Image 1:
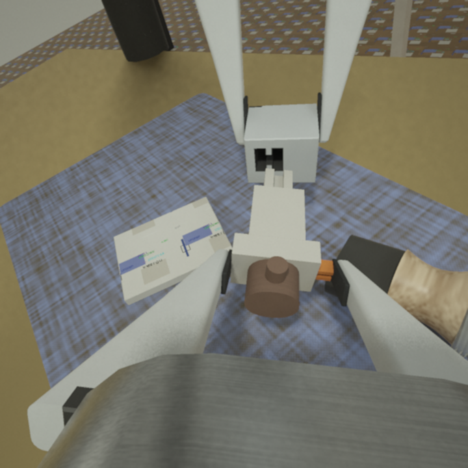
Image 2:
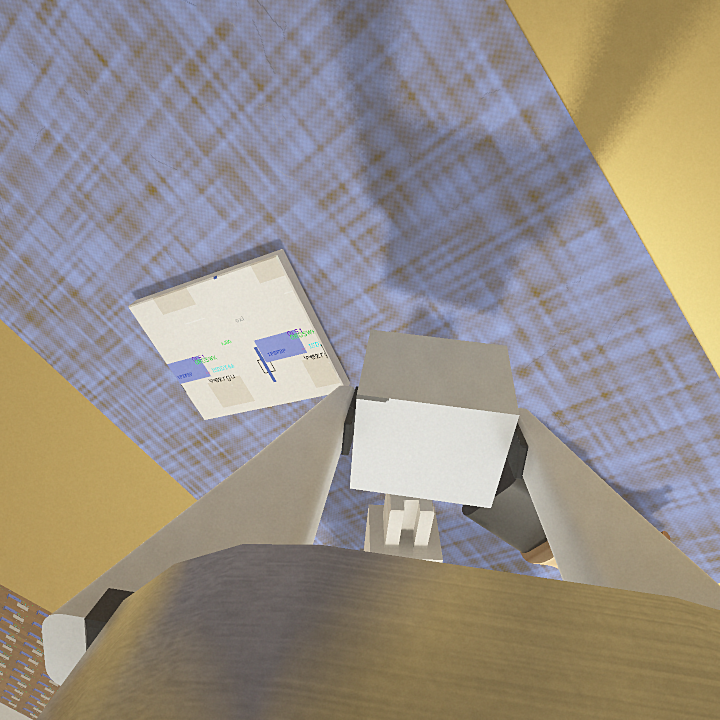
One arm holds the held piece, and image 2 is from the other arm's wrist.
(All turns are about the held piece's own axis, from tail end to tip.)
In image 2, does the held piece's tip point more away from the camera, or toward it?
Toward

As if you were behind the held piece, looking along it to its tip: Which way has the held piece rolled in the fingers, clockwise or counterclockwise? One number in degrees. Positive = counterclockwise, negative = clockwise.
-2
